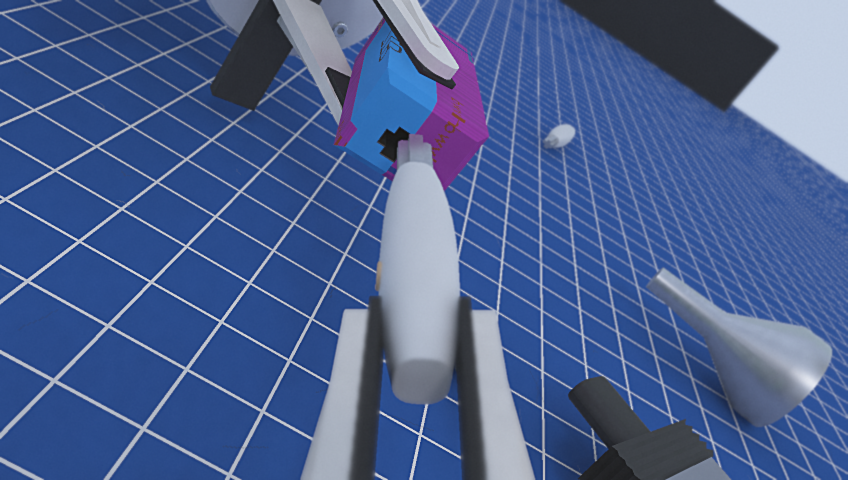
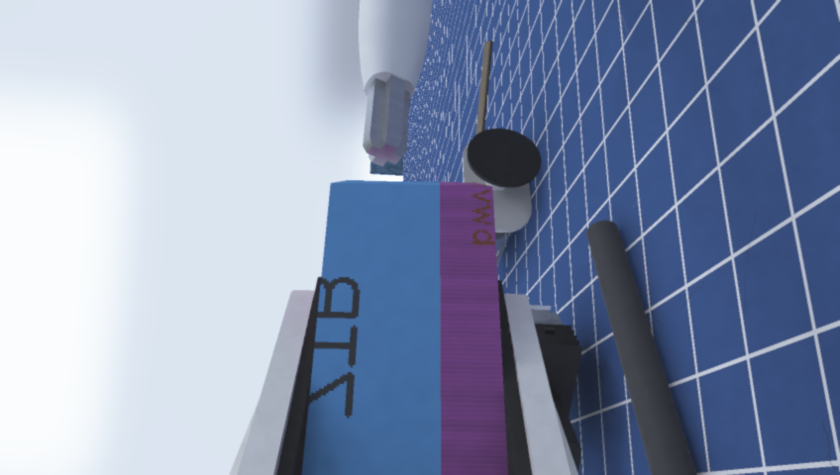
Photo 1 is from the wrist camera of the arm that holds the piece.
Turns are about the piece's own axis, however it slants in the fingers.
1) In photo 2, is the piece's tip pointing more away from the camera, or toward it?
toward
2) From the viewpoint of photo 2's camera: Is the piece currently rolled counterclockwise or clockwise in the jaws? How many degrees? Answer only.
counterclockwise, 7°
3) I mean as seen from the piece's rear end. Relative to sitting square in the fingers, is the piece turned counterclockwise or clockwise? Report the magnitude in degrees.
clockwise, 7°
